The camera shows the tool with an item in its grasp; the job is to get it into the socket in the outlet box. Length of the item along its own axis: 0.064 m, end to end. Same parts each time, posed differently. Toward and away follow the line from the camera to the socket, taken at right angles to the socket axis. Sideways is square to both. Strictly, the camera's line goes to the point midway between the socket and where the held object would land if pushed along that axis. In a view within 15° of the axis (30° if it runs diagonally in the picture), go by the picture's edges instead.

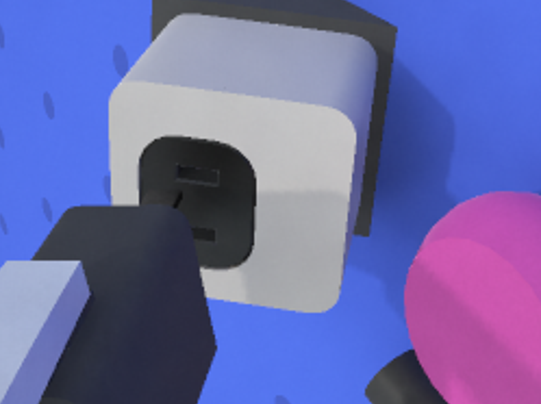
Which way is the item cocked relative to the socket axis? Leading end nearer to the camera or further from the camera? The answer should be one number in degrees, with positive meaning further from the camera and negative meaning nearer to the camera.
0
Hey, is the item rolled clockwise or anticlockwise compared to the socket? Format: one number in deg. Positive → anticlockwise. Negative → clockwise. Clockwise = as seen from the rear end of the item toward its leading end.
+11
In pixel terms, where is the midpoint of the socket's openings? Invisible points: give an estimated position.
(196, 205)

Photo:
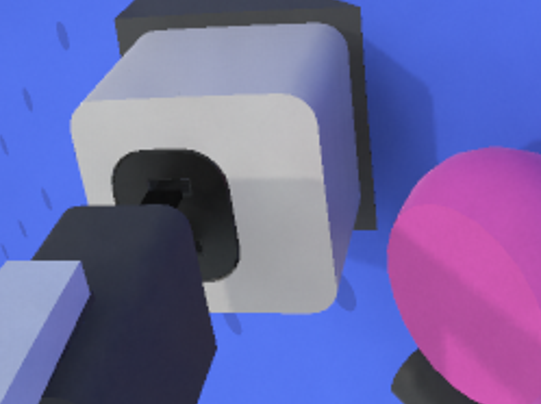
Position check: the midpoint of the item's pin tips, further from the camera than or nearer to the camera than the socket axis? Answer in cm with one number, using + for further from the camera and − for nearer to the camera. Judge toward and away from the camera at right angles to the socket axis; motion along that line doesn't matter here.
0.00
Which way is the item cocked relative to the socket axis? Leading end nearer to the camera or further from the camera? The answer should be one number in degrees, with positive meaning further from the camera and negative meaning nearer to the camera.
0
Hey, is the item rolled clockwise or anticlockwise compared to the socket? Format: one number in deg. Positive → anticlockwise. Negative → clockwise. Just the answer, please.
0
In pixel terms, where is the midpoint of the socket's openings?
(175, 218)

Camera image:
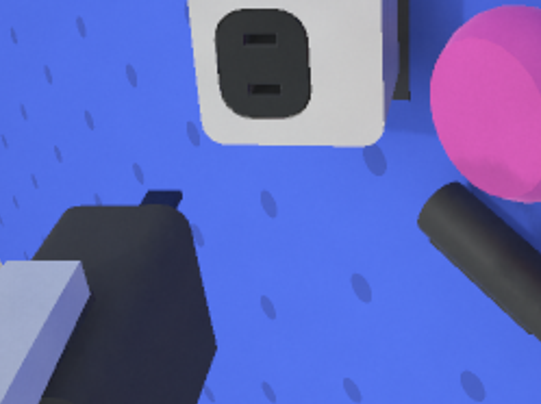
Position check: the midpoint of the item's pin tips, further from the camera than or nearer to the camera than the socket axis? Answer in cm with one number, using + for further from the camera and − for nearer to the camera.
+0.43
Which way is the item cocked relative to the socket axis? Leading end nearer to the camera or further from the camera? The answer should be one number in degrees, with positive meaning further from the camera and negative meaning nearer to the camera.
0
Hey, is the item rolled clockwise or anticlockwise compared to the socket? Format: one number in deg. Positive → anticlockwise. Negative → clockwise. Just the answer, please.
+2
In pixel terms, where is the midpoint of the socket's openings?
(262, 65)

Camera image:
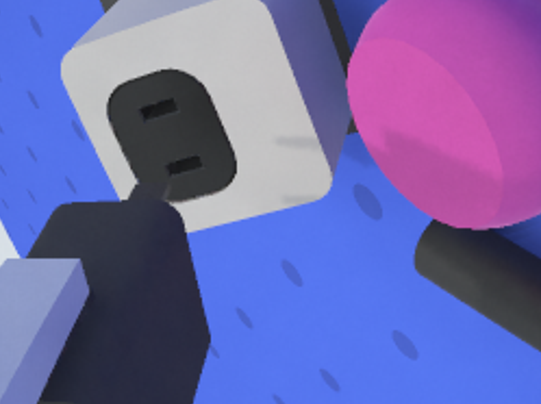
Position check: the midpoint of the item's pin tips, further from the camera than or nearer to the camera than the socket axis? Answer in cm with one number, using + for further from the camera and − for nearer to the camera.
+0.14
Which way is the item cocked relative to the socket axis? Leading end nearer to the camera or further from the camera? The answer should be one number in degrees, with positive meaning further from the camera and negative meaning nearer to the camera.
0
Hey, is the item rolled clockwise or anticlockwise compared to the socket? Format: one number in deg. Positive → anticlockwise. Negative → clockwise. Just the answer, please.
-14
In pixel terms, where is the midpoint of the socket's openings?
(171, 138)

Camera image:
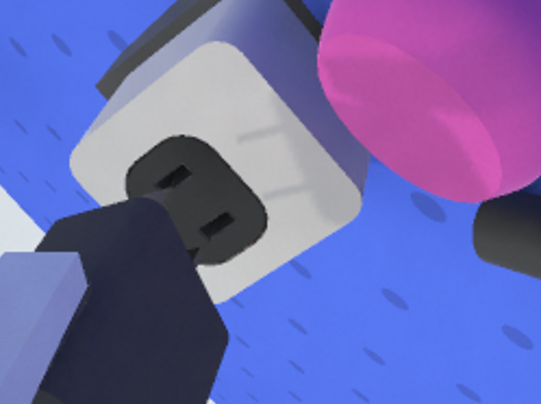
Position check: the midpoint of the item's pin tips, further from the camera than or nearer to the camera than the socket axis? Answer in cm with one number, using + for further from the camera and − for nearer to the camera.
-0.46
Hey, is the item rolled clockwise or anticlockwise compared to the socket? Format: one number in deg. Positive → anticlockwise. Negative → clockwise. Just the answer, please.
-19
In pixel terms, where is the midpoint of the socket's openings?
(195, 203)

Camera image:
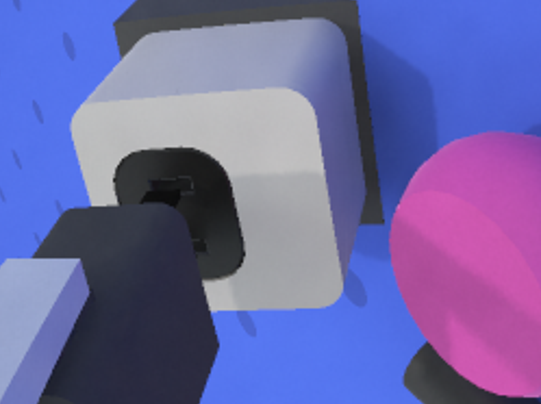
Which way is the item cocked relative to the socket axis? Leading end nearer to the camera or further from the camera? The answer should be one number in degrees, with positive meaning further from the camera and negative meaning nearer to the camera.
0
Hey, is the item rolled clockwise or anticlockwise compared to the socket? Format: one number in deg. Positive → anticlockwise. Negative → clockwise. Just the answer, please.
0
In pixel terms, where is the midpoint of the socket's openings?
(179, 217)

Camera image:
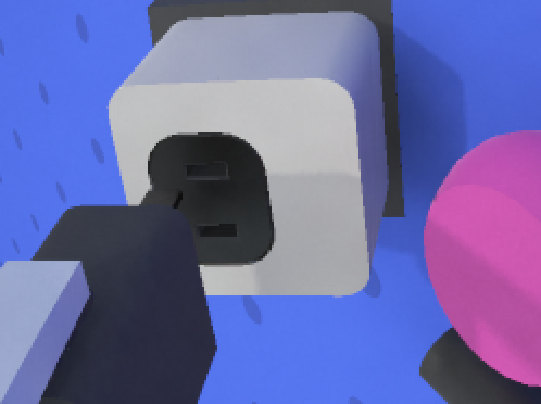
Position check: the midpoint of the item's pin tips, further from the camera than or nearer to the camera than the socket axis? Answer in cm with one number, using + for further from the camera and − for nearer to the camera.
+0.33
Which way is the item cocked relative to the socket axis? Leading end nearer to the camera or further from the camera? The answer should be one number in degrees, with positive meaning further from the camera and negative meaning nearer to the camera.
0
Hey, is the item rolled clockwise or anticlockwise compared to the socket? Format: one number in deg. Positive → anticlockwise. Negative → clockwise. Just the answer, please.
0
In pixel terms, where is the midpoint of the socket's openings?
(211, 202)

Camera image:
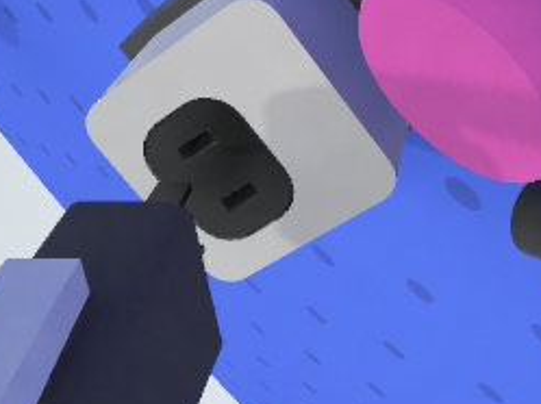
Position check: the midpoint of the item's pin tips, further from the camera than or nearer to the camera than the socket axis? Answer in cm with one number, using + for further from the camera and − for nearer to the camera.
+0.54
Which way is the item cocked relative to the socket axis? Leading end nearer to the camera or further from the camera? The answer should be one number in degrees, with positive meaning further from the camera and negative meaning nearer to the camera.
-2
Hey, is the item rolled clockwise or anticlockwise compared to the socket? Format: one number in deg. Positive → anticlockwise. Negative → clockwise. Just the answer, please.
-31
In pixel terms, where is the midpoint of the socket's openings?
(217, 172)
